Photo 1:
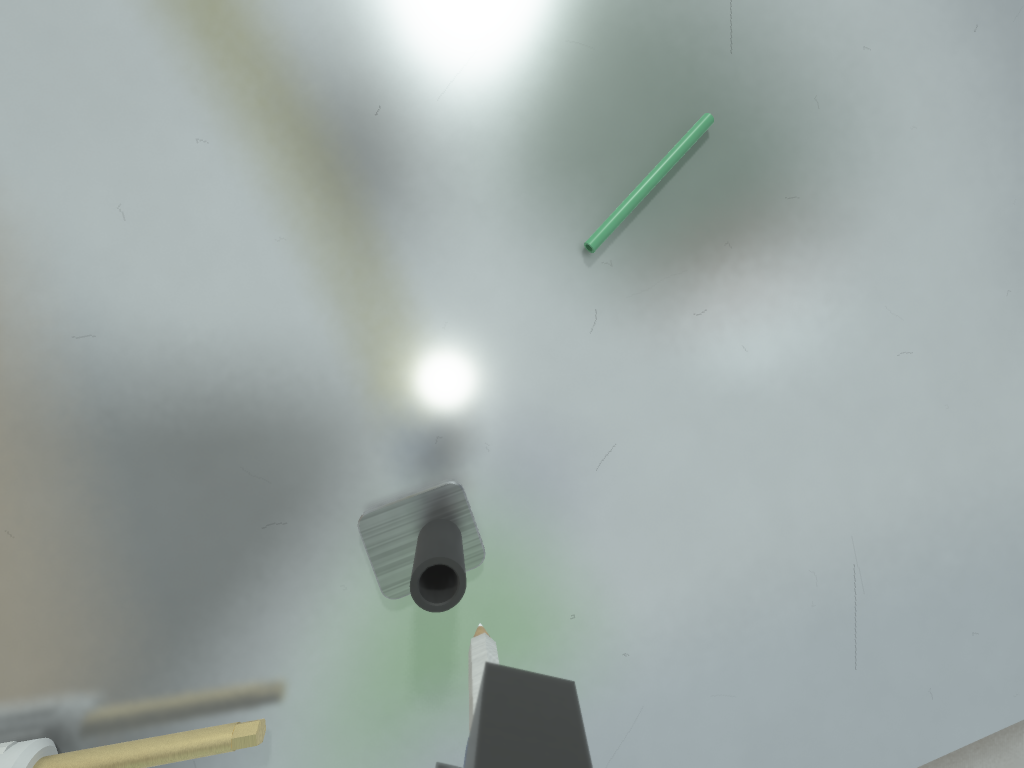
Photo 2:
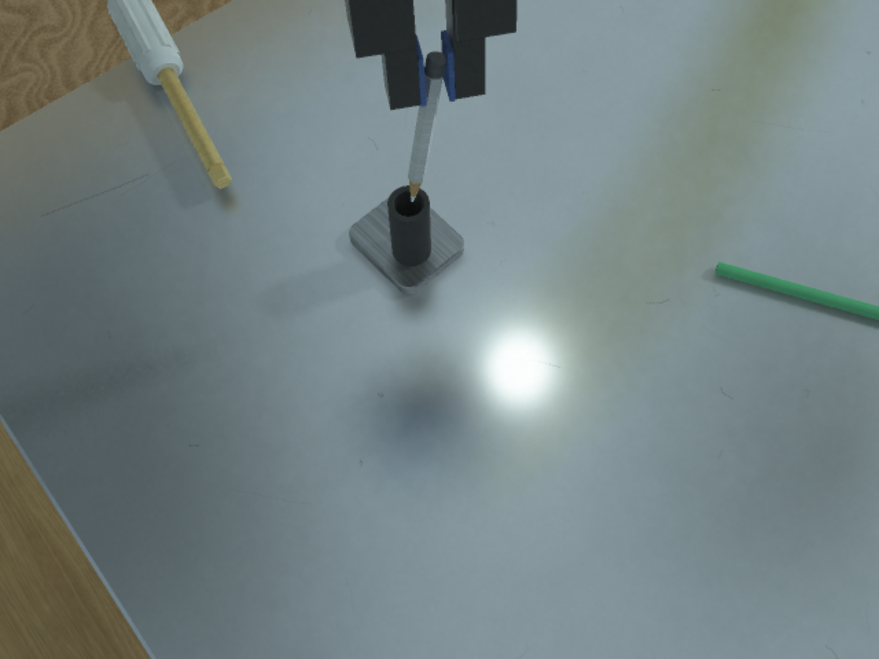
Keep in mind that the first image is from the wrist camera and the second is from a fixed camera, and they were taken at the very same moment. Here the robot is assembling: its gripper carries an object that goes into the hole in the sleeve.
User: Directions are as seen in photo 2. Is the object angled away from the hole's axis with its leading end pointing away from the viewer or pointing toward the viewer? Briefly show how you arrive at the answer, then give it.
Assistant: If it were straight, the object would be seen about 32° from end-on
It's seen about 39° from end-on
Its rear end leans 39 - 32 = 7° away from the viewer, so its leading end points toward the viewer
Final answer: Toward
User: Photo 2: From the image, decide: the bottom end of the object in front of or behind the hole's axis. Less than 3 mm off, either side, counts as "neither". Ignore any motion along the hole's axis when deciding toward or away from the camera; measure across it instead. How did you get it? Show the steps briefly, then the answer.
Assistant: Photo 2: leading end at (412, 201), hole at (408, 203)
Photo 1: leading end at (480, 624), hole at (438, 584)
Let g be the gap along the axis, d the offset away from photo 2's camera, and s the offset to the right in photo 2
s ≈ 1.8 mm
In photo 2 it looks 0.9 mm out along the axis: 0.53 g + 0.85 d = 0.9
In photo 1 it looks 12.0 mm out along the axis: 0.42 g - 0.29 d - 0.86 s = 12.0
Solving: g = 23.1 mm, d = -13.3 mm
Final answer: In front
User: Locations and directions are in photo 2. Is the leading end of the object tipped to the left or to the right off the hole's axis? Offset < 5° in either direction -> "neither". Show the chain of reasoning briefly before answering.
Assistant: Leading end at (412, 201)
50 mm back along its center line: (425, 126)
If it were straight, that would be at (408, 136)
The difference has a component of 17.1 px to the right
At about 2.4 px/mm, that's 17.1 / 2.4 = 7.1 mm
Its rear end leans asin(7.1 / 50) = 8° that way, so its leading end points to the left
Final answer: Left
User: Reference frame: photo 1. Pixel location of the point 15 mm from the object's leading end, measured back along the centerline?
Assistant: (481, 645)
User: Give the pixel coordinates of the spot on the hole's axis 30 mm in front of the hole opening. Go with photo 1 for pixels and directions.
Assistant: (436, 631)
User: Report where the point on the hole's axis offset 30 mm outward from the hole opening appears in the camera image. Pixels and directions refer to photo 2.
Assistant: (406, 168)
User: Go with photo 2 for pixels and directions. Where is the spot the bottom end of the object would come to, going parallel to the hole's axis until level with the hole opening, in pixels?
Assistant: (413, 227)
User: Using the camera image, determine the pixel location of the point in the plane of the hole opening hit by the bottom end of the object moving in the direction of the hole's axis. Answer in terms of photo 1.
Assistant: (475, 590)
